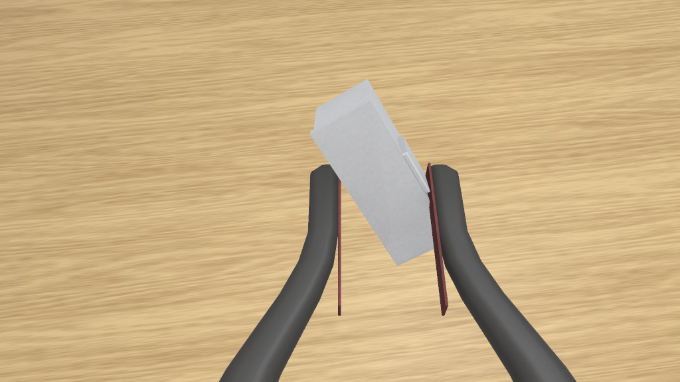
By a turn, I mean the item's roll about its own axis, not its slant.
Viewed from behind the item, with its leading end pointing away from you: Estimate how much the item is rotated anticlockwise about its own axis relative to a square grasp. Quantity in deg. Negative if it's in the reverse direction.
30.6
